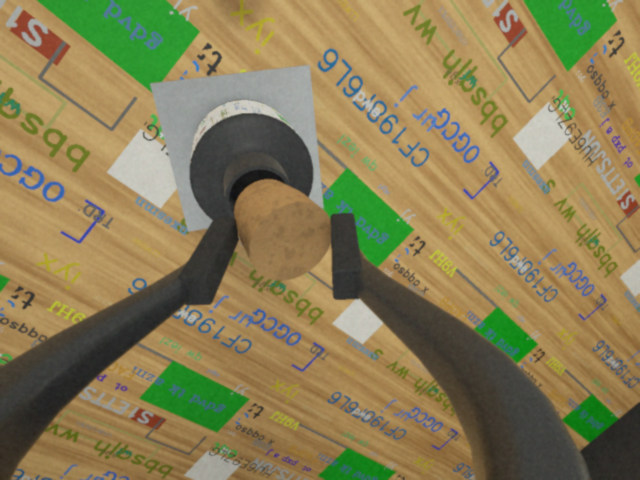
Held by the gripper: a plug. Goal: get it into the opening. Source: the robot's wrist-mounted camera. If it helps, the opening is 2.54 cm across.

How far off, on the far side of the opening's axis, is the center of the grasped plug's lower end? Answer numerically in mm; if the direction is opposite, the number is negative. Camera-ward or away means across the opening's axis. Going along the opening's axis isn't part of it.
-10.8
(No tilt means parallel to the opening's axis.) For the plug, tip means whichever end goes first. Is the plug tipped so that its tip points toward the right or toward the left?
Its tip points toward the left.
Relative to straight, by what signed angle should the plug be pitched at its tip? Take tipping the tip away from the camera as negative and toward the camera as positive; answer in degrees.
-11.3°
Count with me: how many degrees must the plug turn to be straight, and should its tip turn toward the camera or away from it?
11.3 degrees, away from the camera.
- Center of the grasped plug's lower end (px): [264, 208]
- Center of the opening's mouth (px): [260, 199]
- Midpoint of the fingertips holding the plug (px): [284, 227]
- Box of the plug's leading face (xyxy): [234, 179, 292, 235]
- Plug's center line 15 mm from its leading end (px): [282, 230]
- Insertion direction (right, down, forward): [-0.23, -0.43, 0.87]
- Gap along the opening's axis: 38.9 mm
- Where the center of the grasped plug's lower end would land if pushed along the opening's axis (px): [253, 174]
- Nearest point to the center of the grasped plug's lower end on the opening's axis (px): [271, 237]
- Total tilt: 16.7 deg
